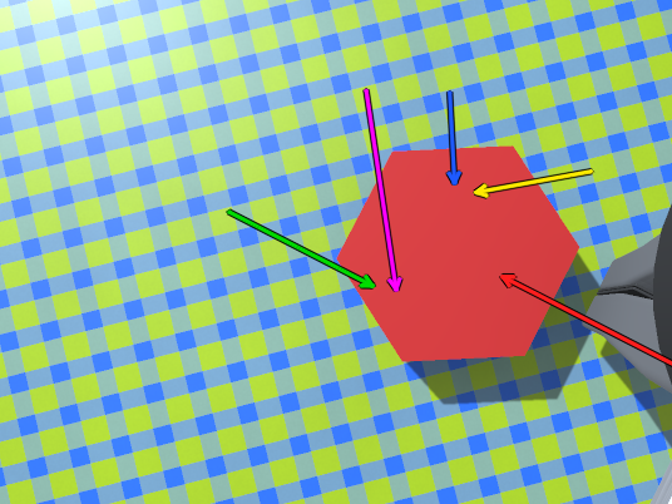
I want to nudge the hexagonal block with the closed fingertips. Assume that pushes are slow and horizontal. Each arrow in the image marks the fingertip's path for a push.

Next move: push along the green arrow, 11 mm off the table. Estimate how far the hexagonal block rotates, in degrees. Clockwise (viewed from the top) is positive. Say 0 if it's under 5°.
-12

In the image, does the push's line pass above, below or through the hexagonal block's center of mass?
Below it

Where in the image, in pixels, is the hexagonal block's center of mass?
(455, 256)

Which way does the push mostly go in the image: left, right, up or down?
right
